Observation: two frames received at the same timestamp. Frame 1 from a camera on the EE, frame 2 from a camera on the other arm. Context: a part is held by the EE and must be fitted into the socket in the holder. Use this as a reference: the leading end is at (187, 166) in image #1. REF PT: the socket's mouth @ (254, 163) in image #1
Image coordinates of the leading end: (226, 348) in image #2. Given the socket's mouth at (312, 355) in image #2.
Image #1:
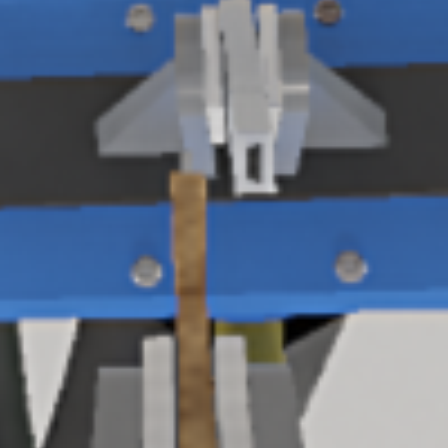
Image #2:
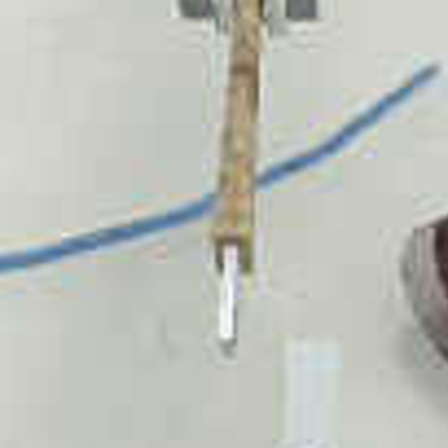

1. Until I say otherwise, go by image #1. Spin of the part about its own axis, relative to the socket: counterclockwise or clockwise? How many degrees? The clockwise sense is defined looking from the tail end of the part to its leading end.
Hard to tell from this view: probably between 15 degrees clockwise and 15 degrees counterclockwise. I'd look again from closer, or from another side.
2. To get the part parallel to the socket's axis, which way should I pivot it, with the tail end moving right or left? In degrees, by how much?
0 degrees
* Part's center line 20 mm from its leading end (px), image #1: (191, 279)
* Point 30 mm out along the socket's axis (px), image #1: (281, 348)
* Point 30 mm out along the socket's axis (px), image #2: (318, 57)
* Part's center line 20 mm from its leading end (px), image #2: (240, 140)
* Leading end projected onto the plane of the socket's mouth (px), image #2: (226, 354)
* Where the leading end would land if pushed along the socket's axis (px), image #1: (186, 164)
